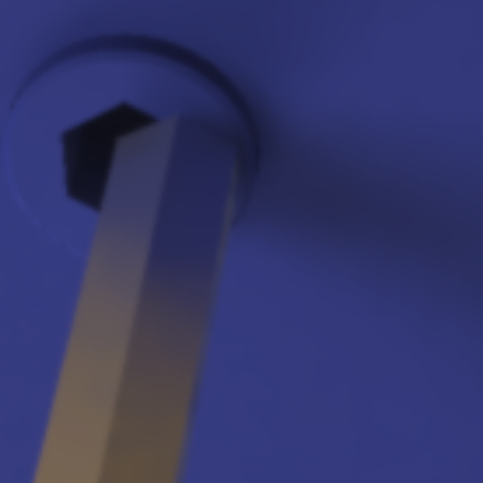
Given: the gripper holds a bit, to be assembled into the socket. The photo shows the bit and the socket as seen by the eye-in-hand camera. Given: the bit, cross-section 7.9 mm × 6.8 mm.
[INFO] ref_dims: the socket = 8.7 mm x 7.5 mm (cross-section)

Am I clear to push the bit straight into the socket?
Not yet. Twist the bit 4° counterclockwise, as seen from its tail end. Move the bit 0.0028 m left and 0.0008 m farther from the camera. Then slide it straight in.
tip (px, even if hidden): (177, 168)
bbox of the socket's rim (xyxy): [61, 105, 194, 225]
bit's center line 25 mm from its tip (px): (117, 449)
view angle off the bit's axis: 35°
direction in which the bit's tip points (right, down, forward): [0.15, -0.72, 0.68]
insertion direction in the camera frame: [0.15, -0.72, 0.68]
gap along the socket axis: 0.0001 m
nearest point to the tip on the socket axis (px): (127, 168)
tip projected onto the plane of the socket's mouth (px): (177, 166)
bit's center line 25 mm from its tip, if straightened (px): (117, 449)
